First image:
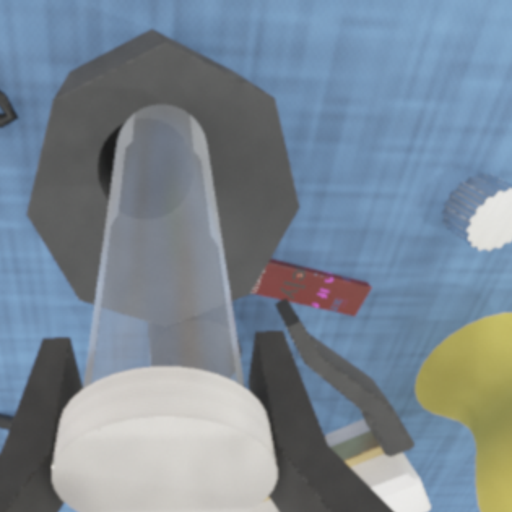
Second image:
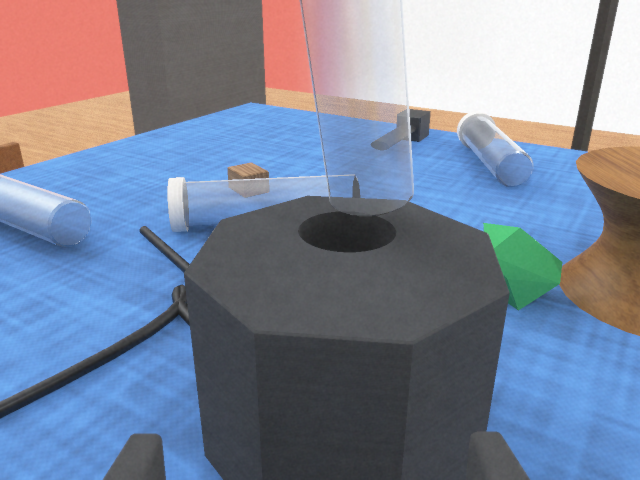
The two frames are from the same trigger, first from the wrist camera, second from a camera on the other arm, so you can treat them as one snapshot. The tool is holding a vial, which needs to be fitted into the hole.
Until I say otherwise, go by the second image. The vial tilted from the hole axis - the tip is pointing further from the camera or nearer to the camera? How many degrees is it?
7° further
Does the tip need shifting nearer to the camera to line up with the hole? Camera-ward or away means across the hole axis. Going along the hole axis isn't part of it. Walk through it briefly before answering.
The second image: tip at (371, 197), hole at (347, 230)
The first image: tip at (162, 152), hole at (146, 172)
Let g be the gap along the axis, d the offset away from the second image's camera, and s the offset to the right in the second image
s ≈ 6.7 mm
In the second image it looks 9.6 mm out along the axis: 0.91 g + 0.42 d - 0.01 s = 9.6
In the first image it looks -4.0 mm out along the axis: 0.26 g - 0.93 d - 0.27 s = -4.0
Solving: g = 8.4 mm, d = 4.7 mm
Answer: Yes
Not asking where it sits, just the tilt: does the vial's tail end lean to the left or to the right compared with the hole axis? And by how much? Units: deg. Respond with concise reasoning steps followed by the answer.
Tip at (371, 197)
50 mm back along its center line: (352, 12)
If it were straight, that would be at (379, 7)
The difference has a component of 27.5 px to the left
At about 4.13 px/mm, that's 27.5 / 4.13 = 6.7 mm
Its tail end leans asin(6.7 / 50) = 8° that way, so its tip points to the right
Answer: 8° left
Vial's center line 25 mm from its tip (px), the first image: (162, 198)
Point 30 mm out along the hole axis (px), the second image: (349, 125)
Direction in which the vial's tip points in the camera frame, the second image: [0.14, 0.85, 0.52]
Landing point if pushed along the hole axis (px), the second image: (370, 224)
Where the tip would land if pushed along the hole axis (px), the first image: (159, 145)
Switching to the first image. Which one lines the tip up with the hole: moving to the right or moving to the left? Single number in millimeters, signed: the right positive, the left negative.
-4.1
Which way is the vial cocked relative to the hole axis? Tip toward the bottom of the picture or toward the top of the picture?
Up
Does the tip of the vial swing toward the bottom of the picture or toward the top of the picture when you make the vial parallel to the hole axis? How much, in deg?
9° down
